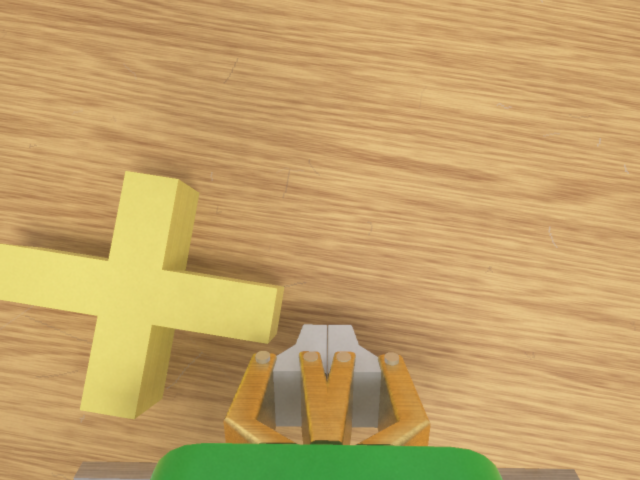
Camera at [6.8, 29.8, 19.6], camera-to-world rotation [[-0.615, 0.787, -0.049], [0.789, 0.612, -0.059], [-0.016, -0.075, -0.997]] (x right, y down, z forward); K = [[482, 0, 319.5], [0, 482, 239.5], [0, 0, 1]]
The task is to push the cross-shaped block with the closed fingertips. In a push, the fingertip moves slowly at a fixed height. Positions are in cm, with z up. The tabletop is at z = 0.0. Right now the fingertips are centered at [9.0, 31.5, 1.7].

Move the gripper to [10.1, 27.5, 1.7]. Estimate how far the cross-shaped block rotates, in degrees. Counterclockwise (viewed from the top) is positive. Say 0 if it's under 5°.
0
